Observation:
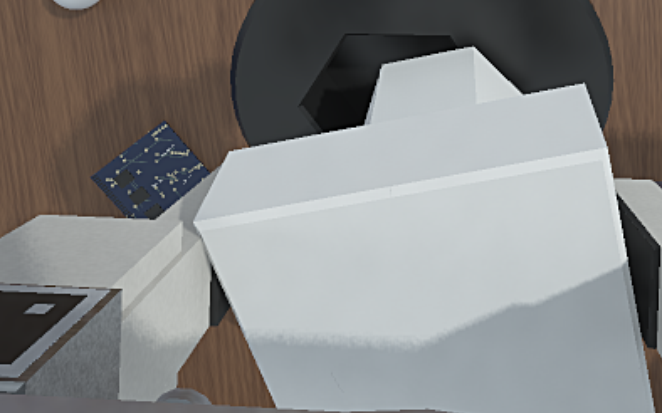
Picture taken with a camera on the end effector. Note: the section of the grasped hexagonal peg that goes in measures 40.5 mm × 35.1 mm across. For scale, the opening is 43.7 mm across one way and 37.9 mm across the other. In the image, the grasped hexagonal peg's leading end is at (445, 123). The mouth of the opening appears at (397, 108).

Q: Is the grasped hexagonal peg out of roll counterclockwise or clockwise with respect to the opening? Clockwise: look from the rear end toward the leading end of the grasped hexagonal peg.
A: counterclockwise

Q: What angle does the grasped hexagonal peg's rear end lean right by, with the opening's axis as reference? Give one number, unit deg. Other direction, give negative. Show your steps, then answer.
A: Leading end at (445, 123)
50 mm back along its center line: (442, 299)
If it were straight, that would be at (454, 319)
The difference has a component of 12.9 px left
At about 6.31 px/mm, that's 12.9 / 6.31 = 2.0 mm
Its rear end leans asin(2.0 / 50) = 2° that way, so its leading end points right
Answer: -2

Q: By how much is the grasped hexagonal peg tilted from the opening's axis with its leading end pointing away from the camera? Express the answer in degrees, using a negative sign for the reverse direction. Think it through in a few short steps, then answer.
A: If it were straight, the grasped hexagonal peg would be seen about 38° from end-on
It's seen about 33° from end-on
Its rear end leans 38 - 33 = 5° towards the camera, so its leading end points away from the camera
Answer: 5

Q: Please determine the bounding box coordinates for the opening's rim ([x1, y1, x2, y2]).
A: [307, 37, 487, 173]

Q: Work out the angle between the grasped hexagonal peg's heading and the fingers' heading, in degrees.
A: 21°

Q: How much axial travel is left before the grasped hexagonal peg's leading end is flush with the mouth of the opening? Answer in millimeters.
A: 4.0 mm

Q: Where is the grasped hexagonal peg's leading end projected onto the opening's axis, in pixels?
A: (396, 119)

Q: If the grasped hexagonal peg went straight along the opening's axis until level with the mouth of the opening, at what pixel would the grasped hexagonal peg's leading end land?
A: (445, 112)

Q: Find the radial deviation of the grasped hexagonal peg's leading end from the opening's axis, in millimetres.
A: 11.1 mm
